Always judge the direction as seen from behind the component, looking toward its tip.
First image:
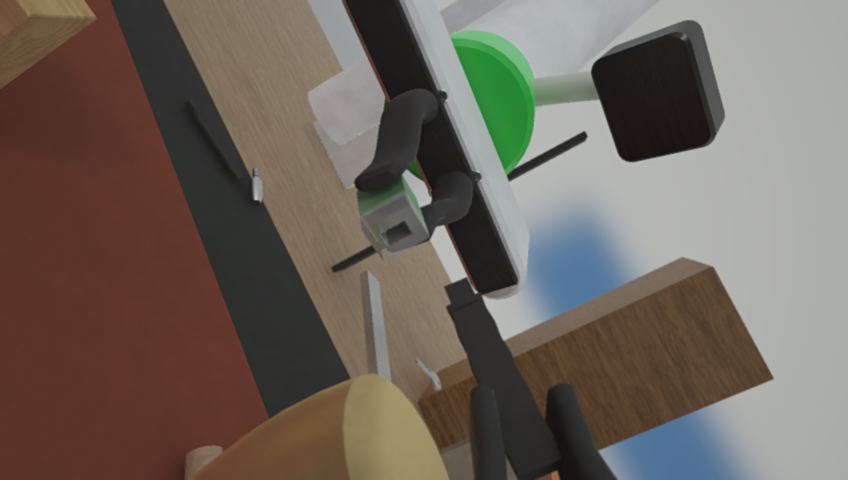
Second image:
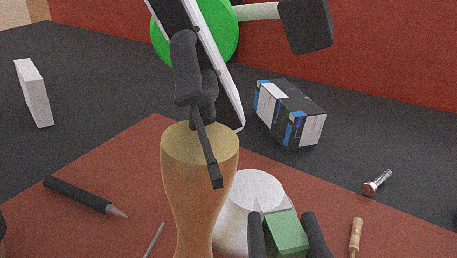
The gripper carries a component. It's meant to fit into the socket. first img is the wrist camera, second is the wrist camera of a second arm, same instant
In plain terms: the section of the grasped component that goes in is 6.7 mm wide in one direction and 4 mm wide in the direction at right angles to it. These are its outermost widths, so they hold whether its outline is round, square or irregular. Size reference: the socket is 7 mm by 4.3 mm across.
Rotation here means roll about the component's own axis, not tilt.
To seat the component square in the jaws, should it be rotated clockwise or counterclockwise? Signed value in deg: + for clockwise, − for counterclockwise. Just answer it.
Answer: 18
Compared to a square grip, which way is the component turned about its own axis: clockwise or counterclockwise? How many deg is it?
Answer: Counterclockwise, 18°
